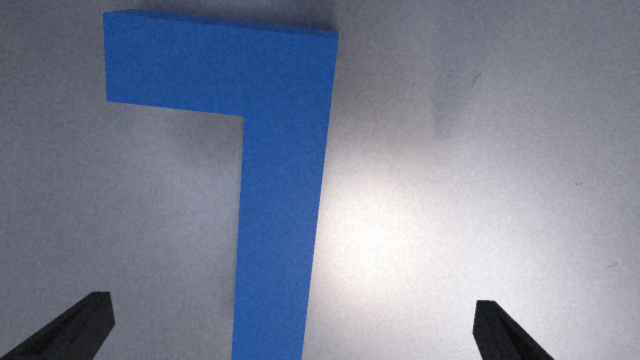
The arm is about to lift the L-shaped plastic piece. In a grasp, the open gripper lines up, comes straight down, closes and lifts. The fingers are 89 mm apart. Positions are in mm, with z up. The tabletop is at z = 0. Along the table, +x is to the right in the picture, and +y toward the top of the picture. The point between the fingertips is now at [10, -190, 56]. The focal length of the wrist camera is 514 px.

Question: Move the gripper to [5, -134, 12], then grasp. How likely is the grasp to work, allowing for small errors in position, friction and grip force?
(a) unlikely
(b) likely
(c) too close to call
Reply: a

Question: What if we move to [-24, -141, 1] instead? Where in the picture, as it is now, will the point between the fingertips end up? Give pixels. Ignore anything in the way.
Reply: [195, 74]

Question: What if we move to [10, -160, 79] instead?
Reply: [277, 251]
